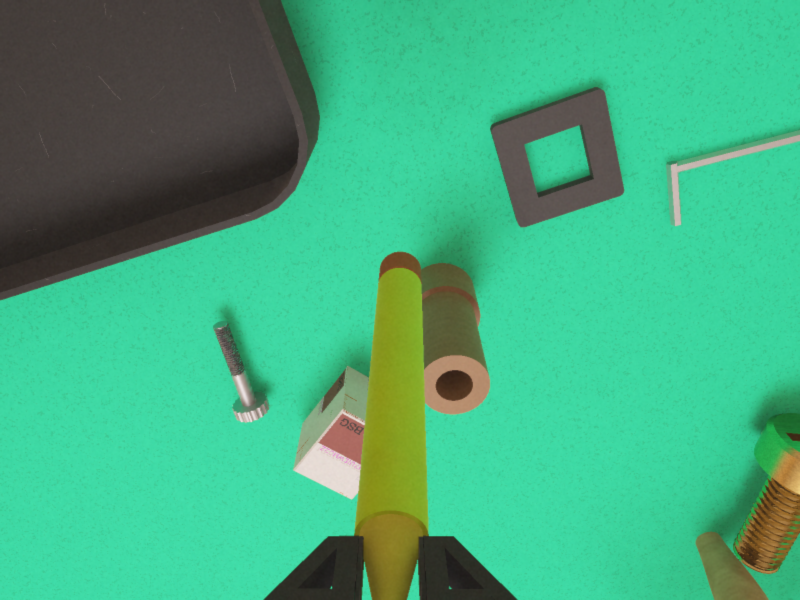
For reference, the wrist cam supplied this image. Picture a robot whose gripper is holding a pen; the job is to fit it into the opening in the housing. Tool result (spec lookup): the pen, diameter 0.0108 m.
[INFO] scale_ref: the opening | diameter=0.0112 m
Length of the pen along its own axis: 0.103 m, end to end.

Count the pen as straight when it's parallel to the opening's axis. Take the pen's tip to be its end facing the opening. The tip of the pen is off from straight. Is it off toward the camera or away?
toward

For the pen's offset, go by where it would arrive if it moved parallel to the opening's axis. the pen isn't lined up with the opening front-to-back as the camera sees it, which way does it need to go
back, away from the camera

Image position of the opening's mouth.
[454, 385]

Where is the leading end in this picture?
[400, 268]

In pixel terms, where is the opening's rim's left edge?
[435, 387]

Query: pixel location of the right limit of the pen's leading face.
[417, 267]

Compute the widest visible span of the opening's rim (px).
37 px

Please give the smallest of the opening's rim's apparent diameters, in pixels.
30 px

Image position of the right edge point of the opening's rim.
[472, 383]

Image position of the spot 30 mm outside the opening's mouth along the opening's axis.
[464, 453]

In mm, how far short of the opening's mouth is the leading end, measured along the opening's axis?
5.4 mm

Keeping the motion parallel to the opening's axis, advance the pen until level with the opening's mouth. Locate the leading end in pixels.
[400, 260]
